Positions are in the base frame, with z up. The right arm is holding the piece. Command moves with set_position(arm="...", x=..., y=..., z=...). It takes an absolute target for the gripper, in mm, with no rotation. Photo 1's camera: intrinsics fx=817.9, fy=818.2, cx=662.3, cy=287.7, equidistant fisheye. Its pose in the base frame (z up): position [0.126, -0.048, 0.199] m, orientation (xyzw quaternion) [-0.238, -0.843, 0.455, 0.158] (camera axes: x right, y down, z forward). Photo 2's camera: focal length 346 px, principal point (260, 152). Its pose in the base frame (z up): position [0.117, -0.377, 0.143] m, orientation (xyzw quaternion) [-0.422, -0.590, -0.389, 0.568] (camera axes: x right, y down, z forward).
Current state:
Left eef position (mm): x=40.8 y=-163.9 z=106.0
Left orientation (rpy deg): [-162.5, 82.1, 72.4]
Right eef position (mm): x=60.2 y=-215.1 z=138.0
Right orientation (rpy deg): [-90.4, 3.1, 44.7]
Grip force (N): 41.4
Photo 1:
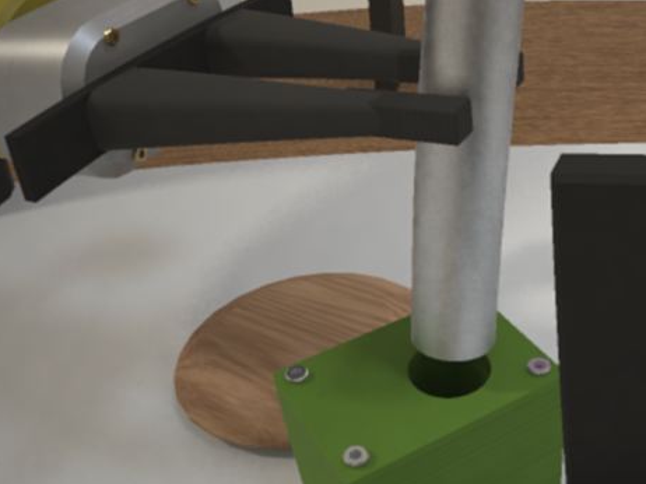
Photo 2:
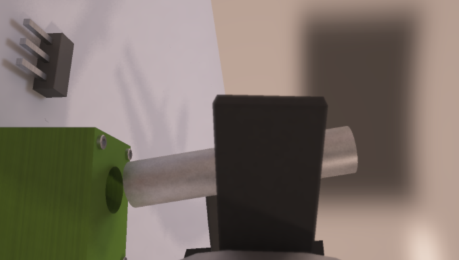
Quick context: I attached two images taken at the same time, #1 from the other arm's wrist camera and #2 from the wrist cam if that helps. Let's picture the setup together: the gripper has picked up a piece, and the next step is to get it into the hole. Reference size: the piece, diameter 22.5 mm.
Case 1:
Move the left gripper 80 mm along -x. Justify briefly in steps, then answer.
Now at x=40.8 y=-163.9 z=106.0
Move by x=-80.0 y=0.0 z=0.0
x: 40.8 - 80.0 = -39.2
y: -163.9 + 0.0 = -163.9
z: 106.0 + 0.0 = 106.0
Final answer: set_position(arm="left", x=-39.2, y=-163.9, z=106.0)
